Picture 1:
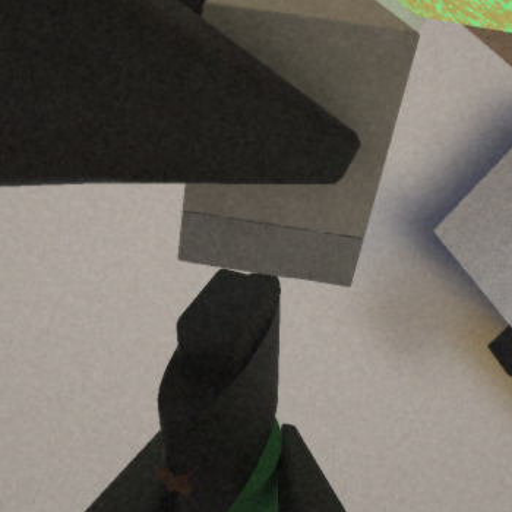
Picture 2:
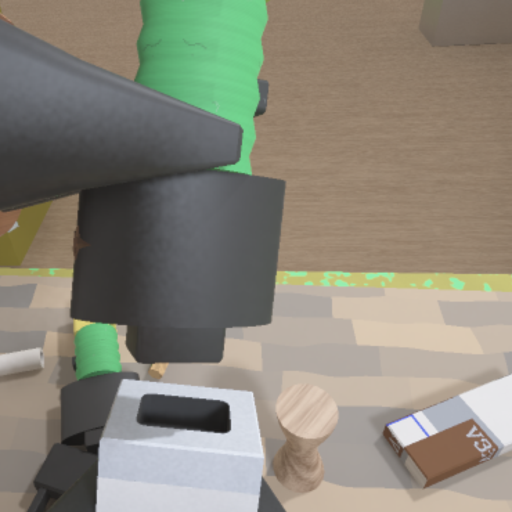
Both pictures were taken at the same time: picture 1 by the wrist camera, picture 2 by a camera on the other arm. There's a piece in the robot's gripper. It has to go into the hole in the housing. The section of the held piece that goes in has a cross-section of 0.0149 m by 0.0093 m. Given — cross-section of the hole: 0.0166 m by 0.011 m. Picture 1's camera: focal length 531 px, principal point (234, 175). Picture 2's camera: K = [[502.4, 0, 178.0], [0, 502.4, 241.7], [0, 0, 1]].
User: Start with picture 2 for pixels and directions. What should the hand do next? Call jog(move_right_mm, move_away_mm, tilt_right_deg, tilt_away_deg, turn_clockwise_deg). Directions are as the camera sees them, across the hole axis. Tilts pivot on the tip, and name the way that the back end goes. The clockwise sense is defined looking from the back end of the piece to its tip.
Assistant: jog(2.8, 3.9, -1, -8, 20)

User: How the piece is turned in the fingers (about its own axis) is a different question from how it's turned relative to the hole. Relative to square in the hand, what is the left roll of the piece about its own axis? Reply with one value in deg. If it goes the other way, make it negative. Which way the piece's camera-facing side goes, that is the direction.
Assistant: -20.0
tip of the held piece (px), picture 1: (226, 300)
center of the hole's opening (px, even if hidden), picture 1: (266, 221)
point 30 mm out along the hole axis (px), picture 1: (238, 376)
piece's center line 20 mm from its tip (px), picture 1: (229, 398)
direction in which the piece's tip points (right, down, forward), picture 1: [-0.02, -0.91, -0.42]
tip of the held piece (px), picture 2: (172, 354)
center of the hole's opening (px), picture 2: (184, 412)
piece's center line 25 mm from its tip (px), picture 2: (186, 206)
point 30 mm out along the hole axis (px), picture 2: (198, 250)
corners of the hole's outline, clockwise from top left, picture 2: (142, 392), (229, 401), (231, 434), (134, 424)
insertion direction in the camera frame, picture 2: [-0.08, 0.97, 0.21]
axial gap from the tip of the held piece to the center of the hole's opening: 13 mm
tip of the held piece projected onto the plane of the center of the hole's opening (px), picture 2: (167, 422)
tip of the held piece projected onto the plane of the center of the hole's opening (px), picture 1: (237, 226)

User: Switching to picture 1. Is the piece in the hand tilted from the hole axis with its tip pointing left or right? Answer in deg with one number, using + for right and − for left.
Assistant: -8.4

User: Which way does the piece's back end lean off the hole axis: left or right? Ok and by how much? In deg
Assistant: 8.4 degrees right
